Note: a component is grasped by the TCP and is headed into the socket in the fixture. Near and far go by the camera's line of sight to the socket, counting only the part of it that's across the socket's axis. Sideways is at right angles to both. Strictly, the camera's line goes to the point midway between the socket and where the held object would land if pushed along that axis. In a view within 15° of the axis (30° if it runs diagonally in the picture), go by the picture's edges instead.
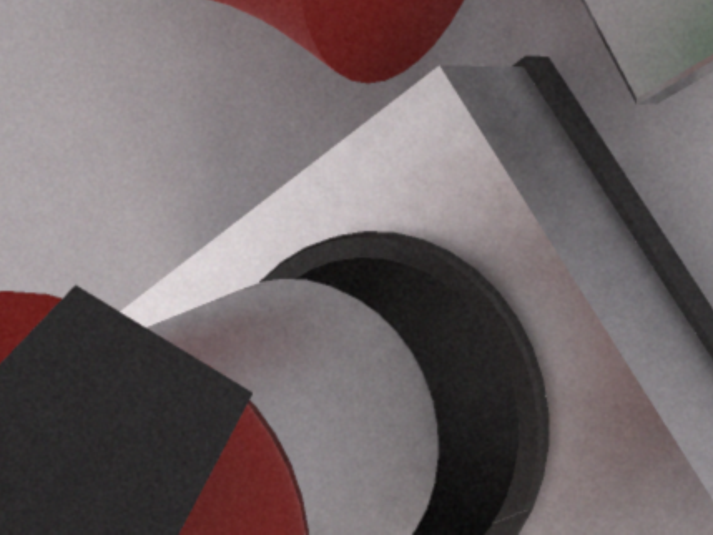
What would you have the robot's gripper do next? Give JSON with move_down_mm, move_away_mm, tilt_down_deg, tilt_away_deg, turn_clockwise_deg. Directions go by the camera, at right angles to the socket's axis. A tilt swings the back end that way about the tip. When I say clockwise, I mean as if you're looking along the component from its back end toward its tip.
{"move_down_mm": 2.3, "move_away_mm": -0.6, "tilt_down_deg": -4, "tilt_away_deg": -3, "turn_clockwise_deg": 0}
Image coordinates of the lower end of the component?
(309,424)
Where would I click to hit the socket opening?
(369,419)
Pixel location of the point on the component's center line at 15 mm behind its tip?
(211,485)
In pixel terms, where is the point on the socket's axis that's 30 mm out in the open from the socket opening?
(183,516)
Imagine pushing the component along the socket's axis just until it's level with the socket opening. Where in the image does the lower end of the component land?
(356,401)
